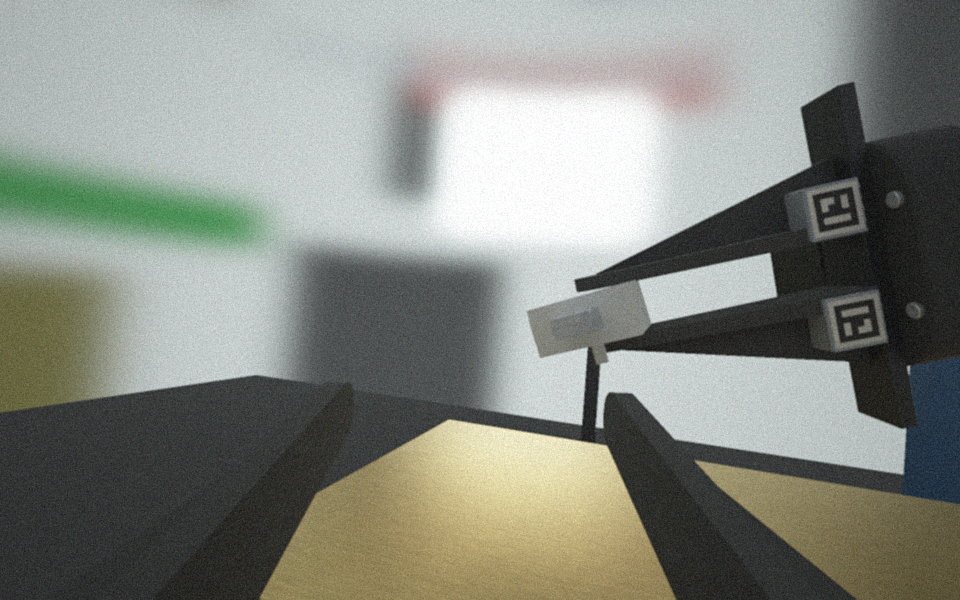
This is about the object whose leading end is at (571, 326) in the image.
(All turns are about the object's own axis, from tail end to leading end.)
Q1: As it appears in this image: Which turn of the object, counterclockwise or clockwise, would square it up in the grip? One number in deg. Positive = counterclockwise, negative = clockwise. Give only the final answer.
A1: -5
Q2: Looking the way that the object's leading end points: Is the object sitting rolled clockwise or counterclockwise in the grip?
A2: Clockwise
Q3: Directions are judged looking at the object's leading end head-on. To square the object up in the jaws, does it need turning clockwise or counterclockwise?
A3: Clockwise
